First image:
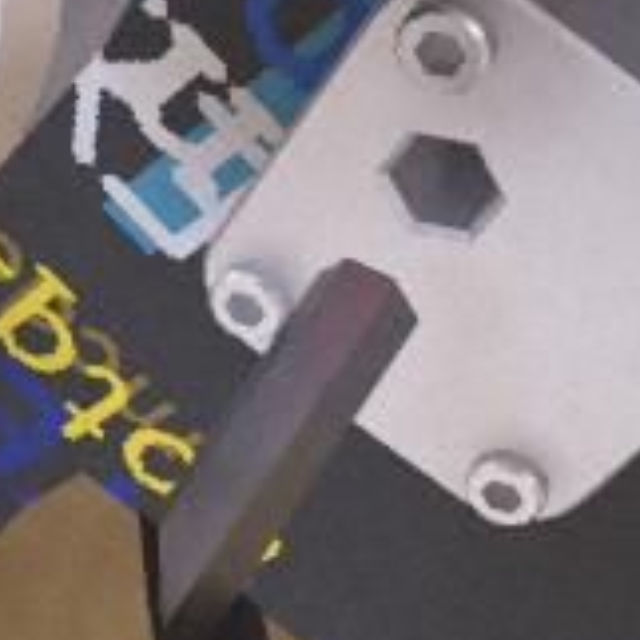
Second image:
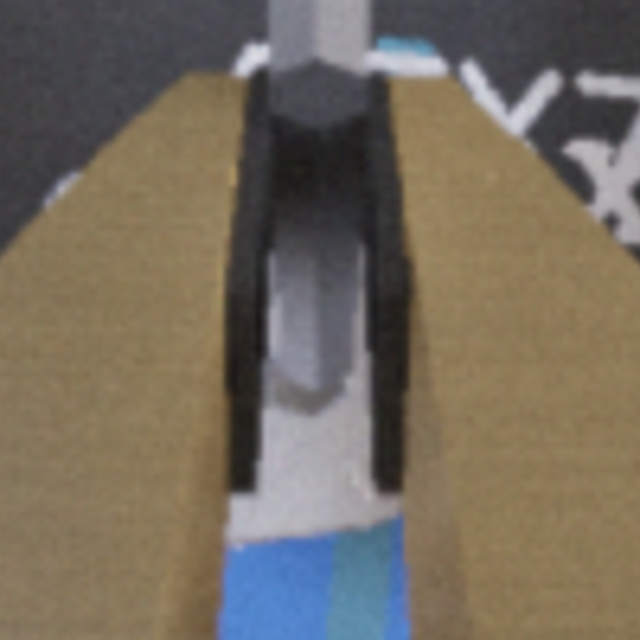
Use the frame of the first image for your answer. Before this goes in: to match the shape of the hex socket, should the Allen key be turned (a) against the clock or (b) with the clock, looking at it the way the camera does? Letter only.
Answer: a
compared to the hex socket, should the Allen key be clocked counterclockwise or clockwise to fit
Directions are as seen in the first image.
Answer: counterclockwise
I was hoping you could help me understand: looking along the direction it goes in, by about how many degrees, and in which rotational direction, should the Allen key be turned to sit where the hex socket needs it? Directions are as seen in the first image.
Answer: 10° counterclockwise
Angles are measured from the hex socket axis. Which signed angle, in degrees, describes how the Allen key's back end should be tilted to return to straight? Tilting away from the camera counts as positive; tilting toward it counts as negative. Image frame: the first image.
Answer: -21°
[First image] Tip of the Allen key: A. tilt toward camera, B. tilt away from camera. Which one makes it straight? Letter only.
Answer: B
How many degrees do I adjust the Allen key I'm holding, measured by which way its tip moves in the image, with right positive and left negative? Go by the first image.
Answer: -2°
